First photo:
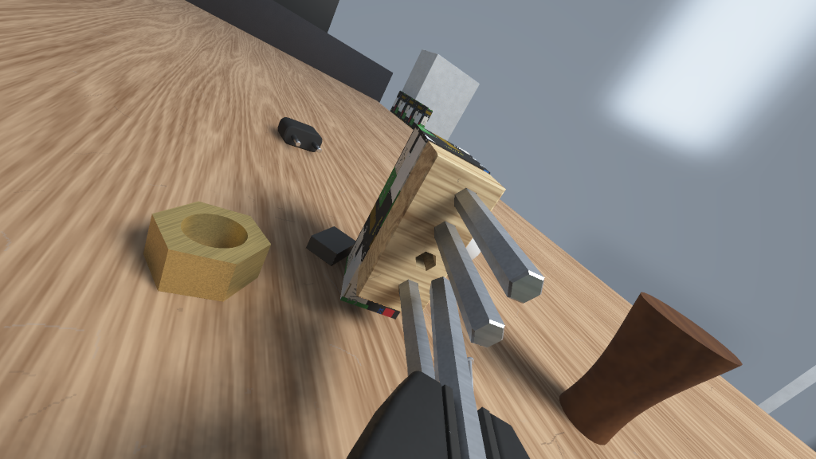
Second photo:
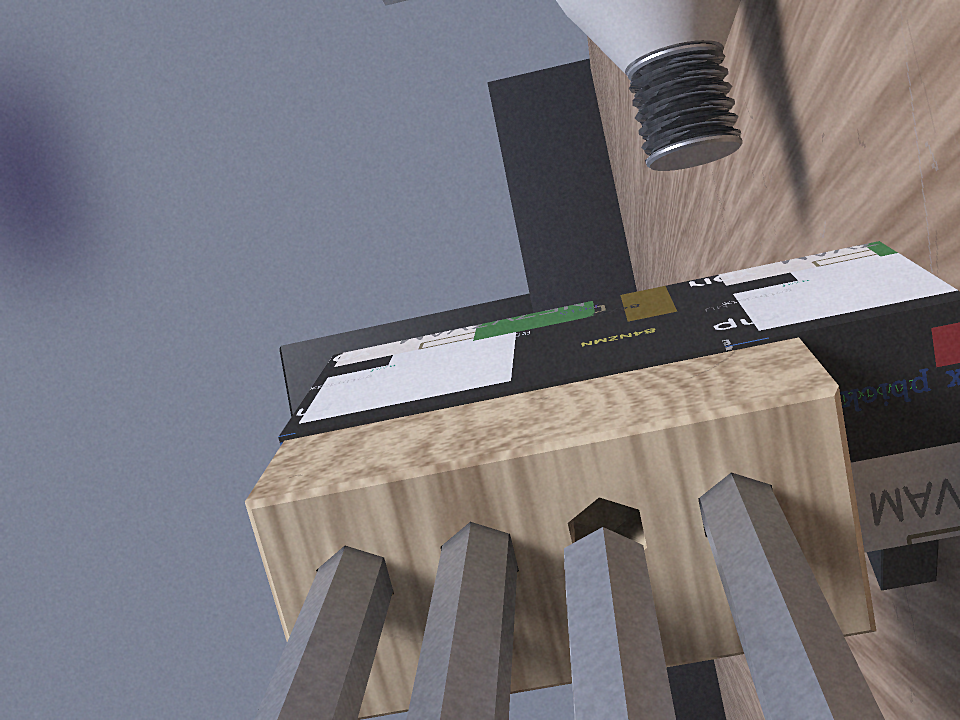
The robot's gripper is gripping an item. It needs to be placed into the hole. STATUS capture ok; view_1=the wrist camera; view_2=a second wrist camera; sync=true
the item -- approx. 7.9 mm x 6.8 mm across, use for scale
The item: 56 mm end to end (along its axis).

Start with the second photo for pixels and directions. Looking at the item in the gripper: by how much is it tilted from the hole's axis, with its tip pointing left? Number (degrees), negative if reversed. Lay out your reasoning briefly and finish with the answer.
Tip at (603, 563)
10 mm back along its center line: (612, 633)
If it were straight, that would be at (609, 619)
The difference has a component of 1.4 px right
At about 12.76 px/mm, that's 1.4 / 12.76 = 0.1 mm
Its rear end leans asin(0.1 / 10) = 1° that way, so its tip points left
Final answer: 1
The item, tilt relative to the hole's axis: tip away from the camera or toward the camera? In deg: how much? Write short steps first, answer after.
If it were straight, the item would be seen about 26° from end-on
It's seen about 33° from end-on
Its rear end leans 33 - 26 = 7° away from the camera, so its tip points toward the camera
Final answer: toward, 7°
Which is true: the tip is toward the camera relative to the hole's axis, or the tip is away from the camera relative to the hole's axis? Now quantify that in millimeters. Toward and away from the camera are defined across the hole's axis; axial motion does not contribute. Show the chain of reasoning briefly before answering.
The second photo: tip at (603, 563), hole at (607, 535)
The first photo: tip at (441, 286), hole at (425, 261)
Let g be the gap along the axis, d the offset away from the second photo's camera, and s the offset to the right in the second photo
s ≈ -0.6 mm
In the second photo it looks 2.3 mm out along the axis: 0.42 g + 0.91 d + 0.01 s = 2.3
In the first photo it looks 8.7 mm out along the axis: 0.55 g - 0.61 d + 0.57 s = 8.7
Solving: g = 12.7 mm, d = -3.3 mm
Final answer: toward, 3.3 mm
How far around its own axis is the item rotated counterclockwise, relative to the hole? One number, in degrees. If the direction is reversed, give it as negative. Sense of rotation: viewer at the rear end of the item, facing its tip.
-9
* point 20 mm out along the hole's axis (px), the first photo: (435, 297)
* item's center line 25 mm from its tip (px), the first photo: (448, 342)
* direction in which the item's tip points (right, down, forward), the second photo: [0.03, -0.39, 0.92]
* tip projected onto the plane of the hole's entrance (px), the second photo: (597, 504)
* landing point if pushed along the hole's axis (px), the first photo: (434, 264)
